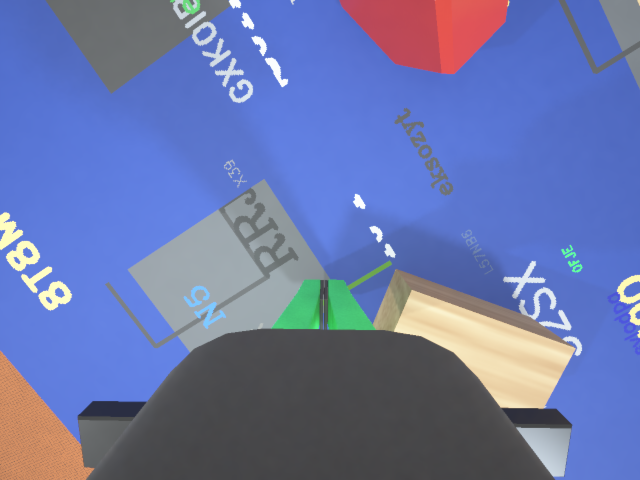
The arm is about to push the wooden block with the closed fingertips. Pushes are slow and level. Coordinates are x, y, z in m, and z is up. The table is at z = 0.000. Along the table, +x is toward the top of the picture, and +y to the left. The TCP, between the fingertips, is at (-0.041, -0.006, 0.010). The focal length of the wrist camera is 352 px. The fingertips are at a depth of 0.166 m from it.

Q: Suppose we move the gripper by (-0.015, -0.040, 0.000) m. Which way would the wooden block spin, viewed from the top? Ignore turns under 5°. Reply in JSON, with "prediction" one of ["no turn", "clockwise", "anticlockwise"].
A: {"prediction": "no turn"}

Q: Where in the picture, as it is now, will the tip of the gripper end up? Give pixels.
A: (408, 324)

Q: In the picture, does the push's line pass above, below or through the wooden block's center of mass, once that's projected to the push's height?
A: Through it
